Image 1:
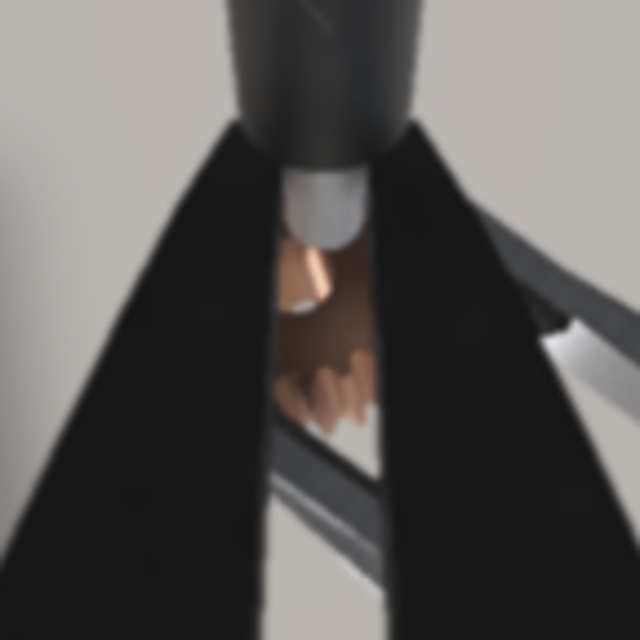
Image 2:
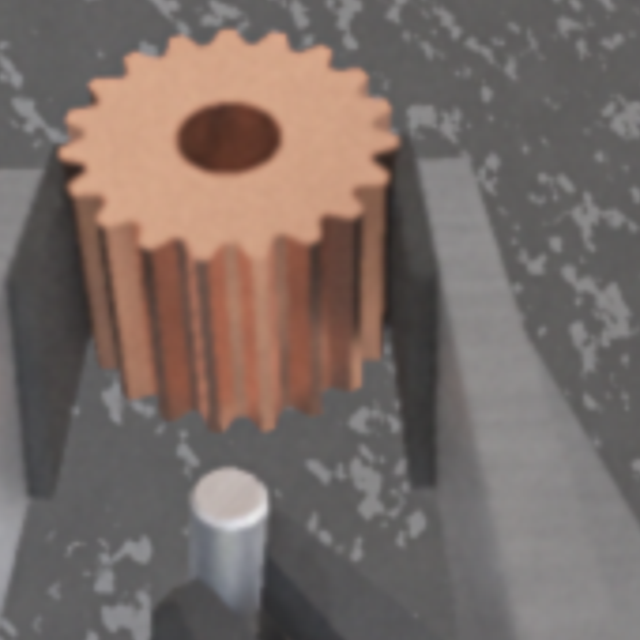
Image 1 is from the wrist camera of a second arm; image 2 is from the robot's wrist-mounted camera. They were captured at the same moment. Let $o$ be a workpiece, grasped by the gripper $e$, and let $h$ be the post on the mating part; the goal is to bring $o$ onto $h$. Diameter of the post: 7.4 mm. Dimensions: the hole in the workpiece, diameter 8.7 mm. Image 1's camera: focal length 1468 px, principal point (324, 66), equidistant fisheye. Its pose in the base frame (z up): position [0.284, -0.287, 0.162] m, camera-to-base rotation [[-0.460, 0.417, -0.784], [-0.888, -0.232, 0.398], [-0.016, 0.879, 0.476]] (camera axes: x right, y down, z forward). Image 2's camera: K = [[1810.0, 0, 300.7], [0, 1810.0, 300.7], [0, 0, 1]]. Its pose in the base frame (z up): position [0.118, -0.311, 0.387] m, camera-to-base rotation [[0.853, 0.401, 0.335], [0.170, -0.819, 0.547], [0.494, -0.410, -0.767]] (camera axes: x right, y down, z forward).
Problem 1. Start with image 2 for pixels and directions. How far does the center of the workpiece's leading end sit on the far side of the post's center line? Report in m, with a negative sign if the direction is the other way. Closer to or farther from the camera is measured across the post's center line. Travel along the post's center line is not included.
0.0041
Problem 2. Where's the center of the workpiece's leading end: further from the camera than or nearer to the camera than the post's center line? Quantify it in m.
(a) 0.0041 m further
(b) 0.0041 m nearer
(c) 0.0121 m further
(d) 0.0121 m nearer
a
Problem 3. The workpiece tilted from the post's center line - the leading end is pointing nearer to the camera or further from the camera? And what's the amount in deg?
Further, 4°
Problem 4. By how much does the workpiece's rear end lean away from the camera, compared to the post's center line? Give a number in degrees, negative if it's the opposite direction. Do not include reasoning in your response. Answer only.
-4
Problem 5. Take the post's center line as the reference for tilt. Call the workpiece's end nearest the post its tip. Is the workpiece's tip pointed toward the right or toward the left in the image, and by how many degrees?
Toward the right, 5°
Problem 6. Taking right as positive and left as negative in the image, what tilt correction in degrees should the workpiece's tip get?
-5°
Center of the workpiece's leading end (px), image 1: (293, 274)
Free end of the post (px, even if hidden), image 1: (324, 217)
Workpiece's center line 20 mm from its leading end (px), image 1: (313, 331)
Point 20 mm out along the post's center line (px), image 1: (324, 292)
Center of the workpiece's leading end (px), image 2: (240, 313)
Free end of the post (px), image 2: (229, 494)
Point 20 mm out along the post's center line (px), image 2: (237, 346)
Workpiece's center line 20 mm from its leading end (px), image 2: (229, 148)
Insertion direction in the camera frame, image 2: [-0.07, 0.72, 0.69]
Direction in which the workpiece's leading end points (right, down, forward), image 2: [0.02, 0.67, 0.74]
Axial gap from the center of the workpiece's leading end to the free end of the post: 0.0201 m
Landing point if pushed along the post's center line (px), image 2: (231, 462)
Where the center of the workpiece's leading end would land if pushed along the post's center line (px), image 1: (289, 197)
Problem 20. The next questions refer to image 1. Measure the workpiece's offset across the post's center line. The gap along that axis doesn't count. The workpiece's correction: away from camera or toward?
Toward the camera.
